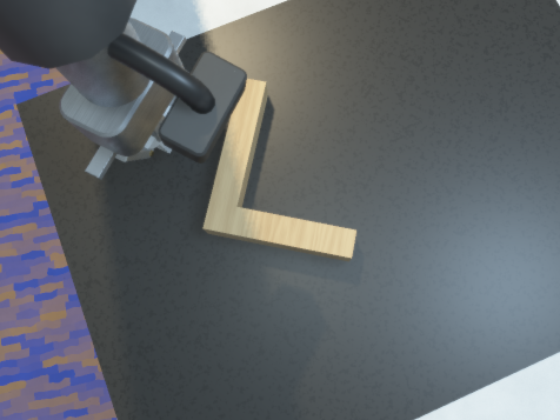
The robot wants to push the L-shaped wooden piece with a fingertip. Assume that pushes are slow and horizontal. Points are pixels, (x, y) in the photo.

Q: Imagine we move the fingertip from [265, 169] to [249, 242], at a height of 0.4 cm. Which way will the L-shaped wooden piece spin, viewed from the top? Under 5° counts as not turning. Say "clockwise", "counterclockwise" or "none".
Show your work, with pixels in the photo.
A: In the photo, it goes mostly down.
The center of mass is at [260, 189].
The push's line passes through the center of mass.
Pushing down, through the center of mass, slides it with almost no turn.
Answer: none
